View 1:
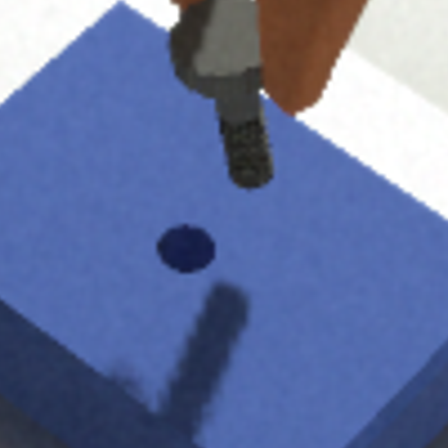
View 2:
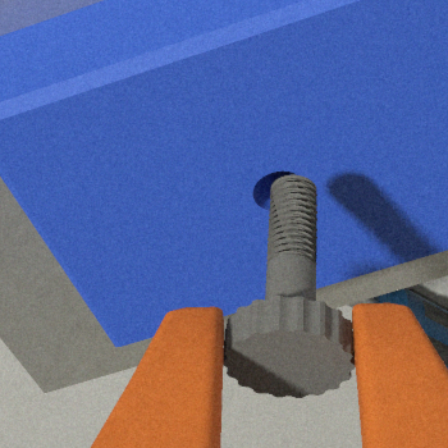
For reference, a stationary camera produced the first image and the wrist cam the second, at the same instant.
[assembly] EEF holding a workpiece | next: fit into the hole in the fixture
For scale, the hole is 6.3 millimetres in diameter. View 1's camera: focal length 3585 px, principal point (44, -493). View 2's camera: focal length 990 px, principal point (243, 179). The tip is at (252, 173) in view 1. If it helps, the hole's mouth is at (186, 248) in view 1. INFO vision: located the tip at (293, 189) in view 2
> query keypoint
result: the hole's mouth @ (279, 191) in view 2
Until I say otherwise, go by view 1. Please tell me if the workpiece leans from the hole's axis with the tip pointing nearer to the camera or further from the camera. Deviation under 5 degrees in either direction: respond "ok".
ok
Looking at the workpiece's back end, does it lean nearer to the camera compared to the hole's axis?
No
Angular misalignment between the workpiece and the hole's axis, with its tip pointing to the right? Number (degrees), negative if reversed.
11.3
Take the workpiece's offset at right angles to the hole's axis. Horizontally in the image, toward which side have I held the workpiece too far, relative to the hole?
The right.
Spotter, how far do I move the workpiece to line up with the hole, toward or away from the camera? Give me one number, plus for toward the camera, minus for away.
+4.5 mm
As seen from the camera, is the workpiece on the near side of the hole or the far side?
far
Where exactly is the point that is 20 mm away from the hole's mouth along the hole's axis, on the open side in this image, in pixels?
(195, 129)
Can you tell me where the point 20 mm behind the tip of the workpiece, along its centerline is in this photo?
(226, 41)
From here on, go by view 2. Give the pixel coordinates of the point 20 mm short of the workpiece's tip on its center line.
(288, 354)
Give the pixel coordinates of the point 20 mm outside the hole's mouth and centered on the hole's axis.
(306, 324)
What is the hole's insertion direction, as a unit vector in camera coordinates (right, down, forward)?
[-0.11, -0.66, 0.74]
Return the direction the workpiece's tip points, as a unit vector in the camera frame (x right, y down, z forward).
[0.06, -0.75, 0.66]
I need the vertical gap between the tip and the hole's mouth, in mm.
8.1 mm
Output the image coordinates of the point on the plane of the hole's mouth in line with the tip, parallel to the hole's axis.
(283, 140)
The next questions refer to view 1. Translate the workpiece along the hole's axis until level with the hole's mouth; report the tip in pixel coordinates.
(247, 220)
